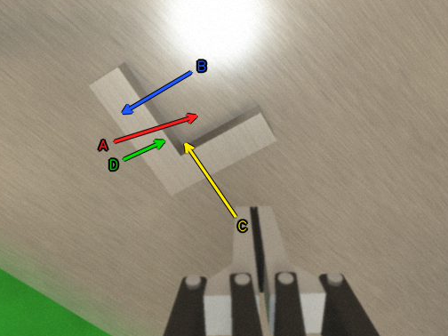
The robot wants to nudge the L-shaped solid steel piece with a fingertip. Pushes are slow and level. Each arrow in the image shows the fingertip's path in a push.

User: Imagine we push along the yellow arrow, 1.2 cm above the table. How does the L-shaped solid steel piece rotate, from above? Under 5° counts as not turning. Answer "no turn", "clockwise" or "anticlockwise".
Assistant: no turn
